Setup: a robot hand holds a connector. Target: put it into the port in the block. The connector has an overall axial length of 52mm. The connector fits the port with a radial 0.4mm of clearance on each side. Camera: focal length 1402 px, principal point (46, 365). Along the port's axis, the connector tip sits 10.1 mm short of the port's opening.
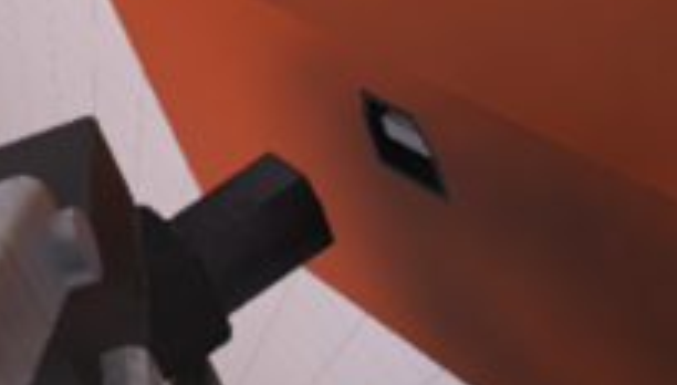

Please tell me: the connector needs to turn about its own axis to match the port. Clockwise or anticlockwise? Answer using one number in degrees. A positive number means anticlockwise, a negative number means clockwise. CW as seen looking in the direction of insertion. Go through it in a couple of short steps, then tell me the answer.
Across its tip, its midline runs from (287, 161) to (311, 223)
Matched to the port, that would run from (287, 161) to (311, 223)
So it's rolled about 0°
=> 0
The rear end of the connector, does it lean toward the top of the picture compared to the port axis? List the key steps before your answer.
Tip at (299, 192)
10 mm back along its center line: (207, 256)
If it were straight, that would be at (209, 259)
The difference has a component of 4.0 px toward the top of the picture
At about 11.48 px/mm, that's 4.0 / 11.48 = 0.3 mm
Its rear end leans asin(0.3 / 10) = 2° that way, so its tip points toward the bottom of the picture
=> Yes
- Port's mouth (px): (400, 142)
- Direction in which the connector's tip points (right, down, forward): [0.82, -0.56, 0.09]
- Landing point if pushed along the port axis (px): (389, 126)
